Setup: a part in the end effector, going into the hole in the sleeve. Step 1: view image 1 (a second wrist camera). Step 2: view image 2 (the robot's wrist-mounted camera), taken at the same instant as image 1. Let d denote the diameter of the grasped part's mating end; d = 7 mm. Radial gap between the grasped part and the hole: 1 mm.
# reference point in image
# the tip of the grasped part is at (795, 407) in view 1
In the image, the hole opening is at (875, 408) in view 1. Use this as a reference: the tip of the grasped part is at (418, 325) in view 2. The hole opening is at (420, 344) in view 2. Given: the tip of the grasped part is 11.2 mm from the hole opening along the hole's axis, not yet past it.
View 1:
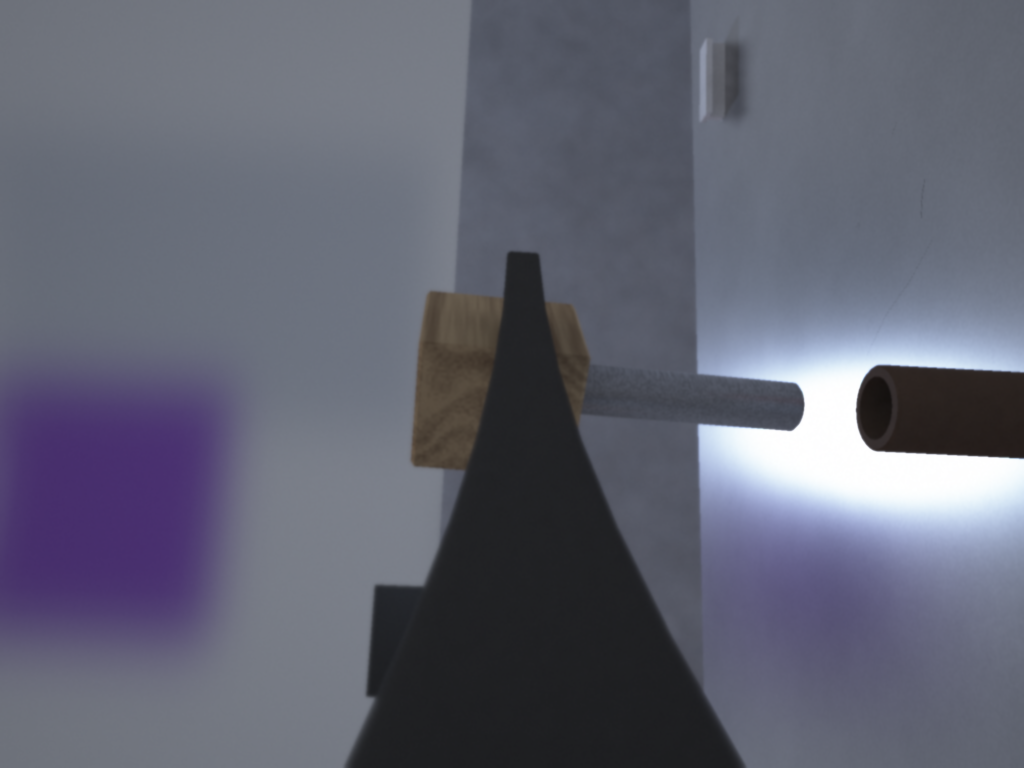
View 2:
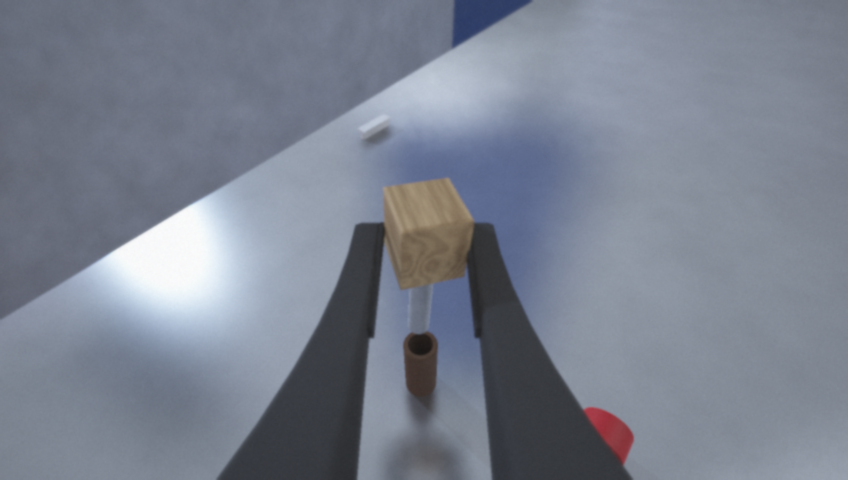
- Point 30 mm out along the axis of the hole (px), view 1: (664, 397)
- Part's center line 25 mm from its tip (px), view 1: (620, 392)
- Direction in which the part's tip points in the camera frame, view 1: [0.99, 0.09, 0.09]
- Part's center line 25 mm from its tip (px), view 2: (421, 276)
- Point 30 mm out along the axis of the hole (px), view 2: (419, 289)
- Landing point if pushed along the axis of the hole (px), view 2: (418, 344)
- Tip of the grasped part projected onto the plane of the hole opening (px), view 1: (873, 411)
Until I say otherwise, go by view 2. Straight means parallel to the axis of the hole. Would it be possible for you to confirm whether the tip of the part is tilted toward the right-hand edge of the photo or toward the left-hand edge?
It is tilted toward the left-hand edge.
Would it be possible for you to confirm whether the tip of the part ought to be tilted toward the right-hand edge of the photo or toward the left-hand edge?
It ought to be tilted toward the right-hand edge.
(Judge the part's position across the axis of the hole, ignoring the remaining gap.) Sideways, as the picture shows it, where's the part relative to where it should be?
Too far left
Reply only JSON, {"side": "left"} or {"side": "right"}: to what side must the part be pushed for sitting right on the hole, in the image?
{"side": "right"}
